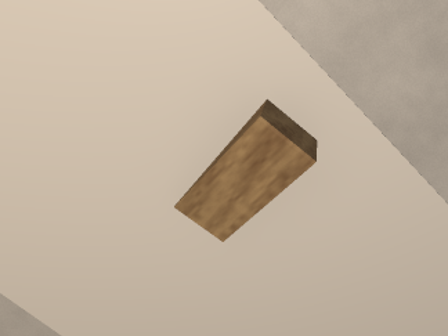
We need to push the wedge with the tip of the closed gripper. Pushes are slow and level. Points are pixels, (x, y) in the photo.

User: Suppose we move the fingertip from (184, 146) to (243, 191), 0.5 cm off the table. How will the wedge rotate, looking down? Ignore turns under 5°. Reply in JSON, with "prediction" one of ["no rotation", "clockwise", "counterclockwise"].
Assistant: {"prediction": "counterclockwise"}
